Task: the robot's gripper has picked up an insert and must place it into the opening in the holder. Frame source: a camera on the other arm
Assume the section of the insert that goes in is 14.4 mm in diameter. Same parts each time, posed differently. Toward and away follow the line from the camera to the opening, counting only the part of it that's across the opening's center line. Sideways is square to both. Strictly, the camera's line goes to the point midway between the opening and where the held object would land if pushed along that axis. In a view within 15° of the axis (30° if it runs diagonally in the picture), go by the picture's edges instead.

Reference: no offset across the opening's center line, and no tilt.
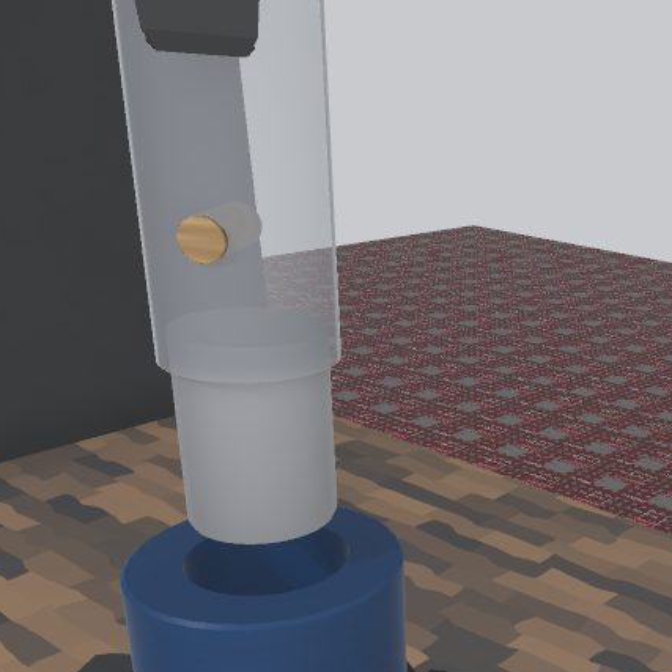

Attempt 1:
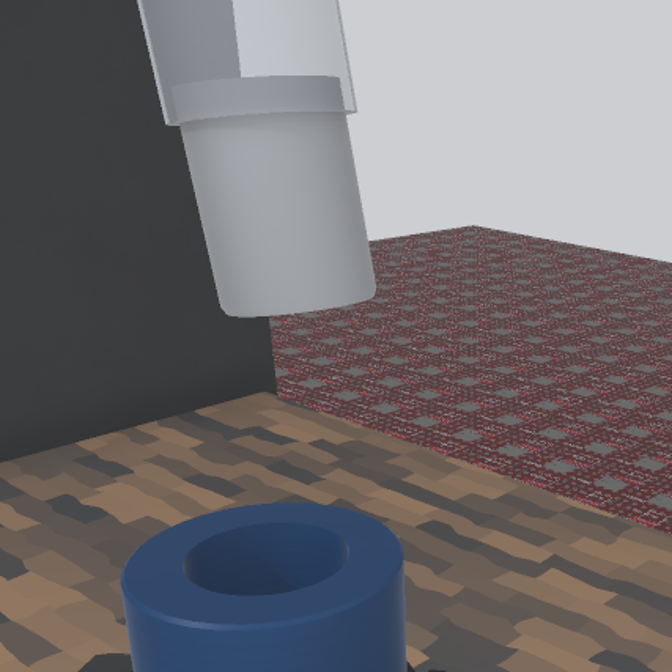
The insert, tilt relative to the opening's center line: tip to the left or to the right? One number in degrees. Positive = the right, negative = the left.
7.2
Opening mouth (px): (268, 556)
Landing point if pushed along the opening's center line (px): (317, 552)

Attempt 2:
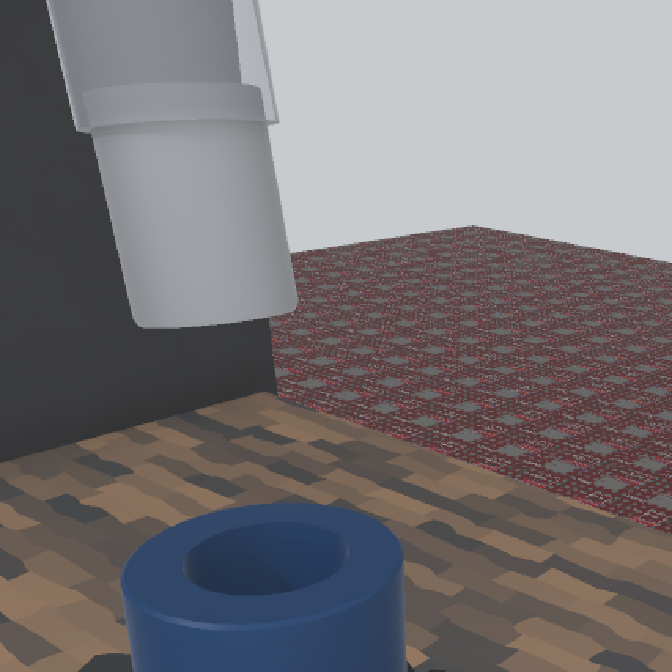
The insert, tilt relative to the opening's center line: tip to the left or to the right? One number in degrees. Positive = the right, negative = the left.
5.5
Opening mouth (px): (268, 556)
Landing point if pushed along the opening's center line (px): (242, 559)

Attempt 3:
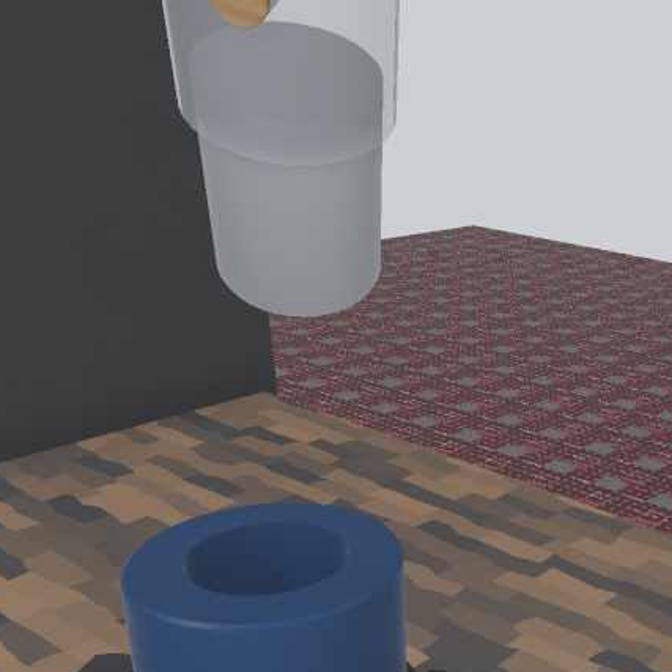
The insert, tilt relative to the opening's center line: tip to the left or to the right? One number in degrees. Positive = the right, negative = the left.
0.7
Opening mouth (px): (268, 556)
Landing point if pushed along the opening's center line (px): (319, 560)

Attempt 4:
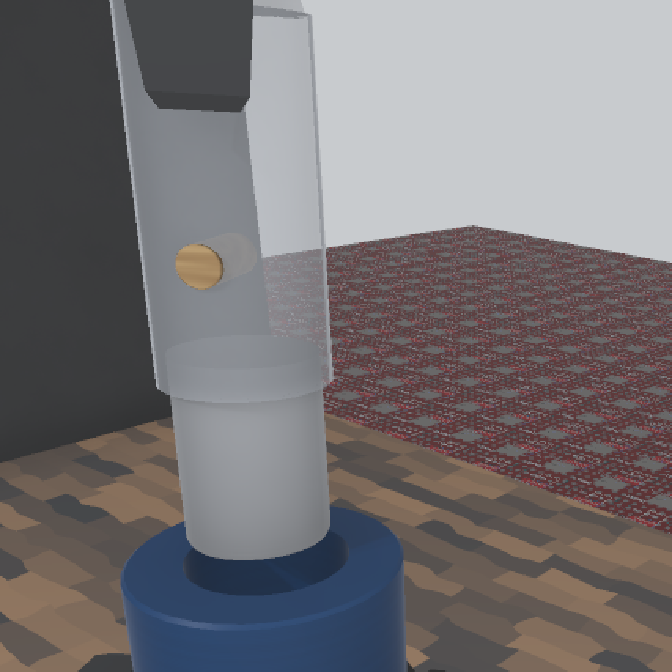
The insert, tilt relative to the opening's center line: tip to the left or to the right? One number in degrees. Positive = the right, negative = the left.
0.1
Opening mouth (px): (268, 556)
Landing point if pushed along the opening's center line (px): (261, 543)

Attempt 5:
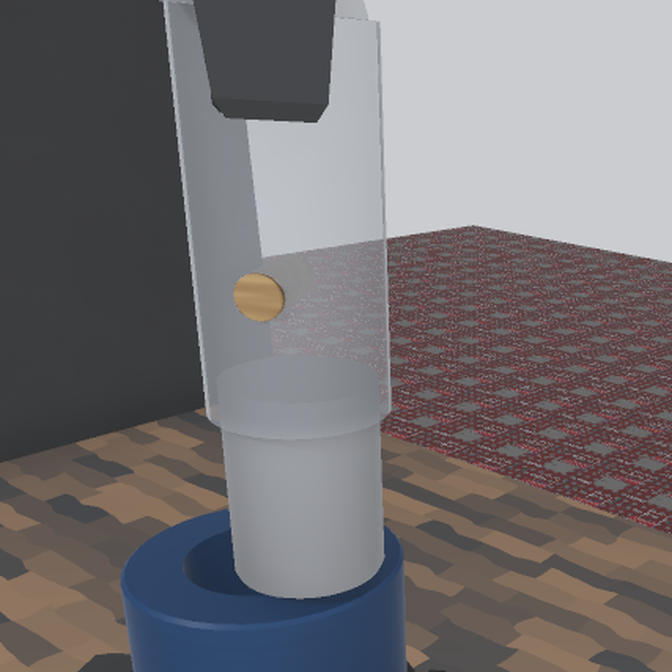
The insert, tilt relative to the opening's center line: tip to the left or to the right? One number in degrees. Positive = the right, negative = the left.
0.0
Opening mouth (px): (268, 556)
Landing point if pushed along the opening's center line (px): (312, 576)

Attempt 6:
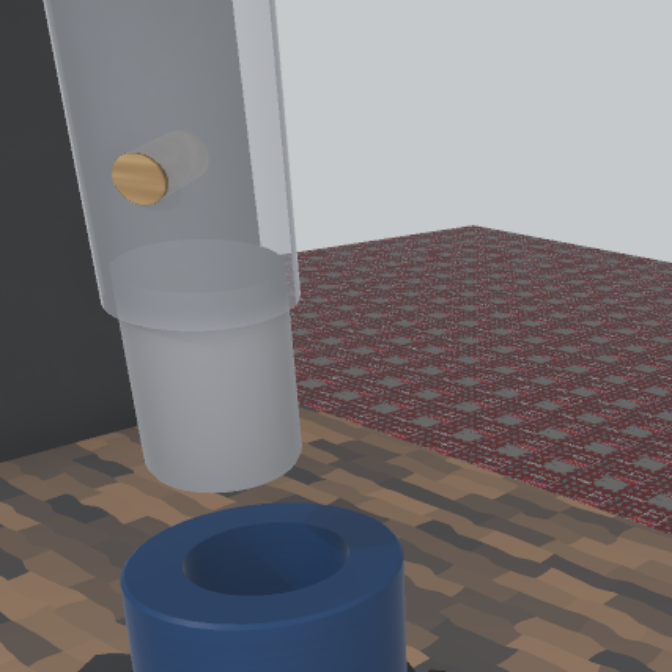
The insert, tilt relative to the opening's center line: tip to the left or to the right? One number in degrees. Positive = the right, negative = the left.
1.6
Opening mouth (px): (268, 556)
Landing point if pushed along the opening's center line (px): (236, 559)

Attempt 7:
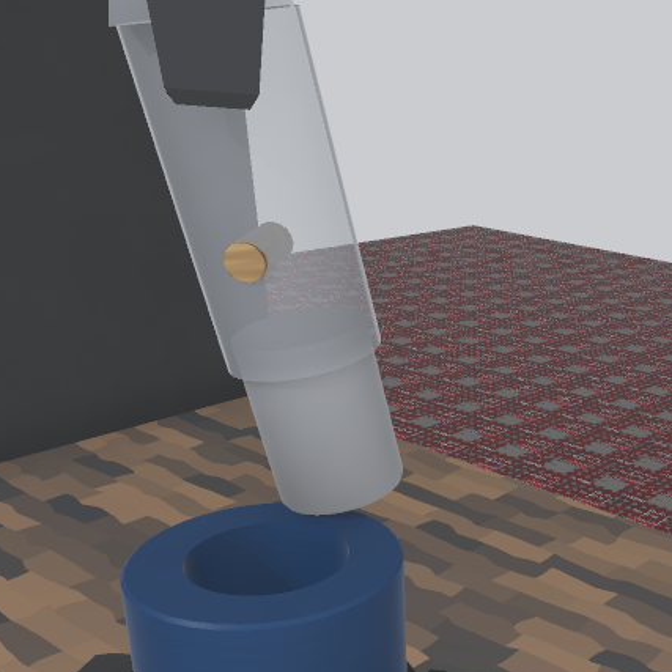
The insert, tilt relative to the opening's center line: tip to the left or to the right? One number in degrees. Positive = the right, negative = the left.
11.2
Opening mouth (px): (268, 556)
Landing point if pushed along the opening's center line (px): (344, 497)
